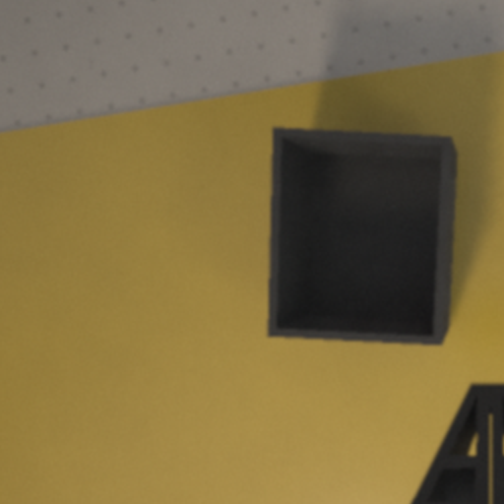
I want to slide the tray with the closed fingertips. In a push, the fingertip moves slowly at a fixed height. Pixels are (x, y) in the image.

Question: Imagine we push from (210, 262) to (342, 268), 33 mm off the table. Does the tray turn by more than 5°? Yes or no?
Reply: Yes
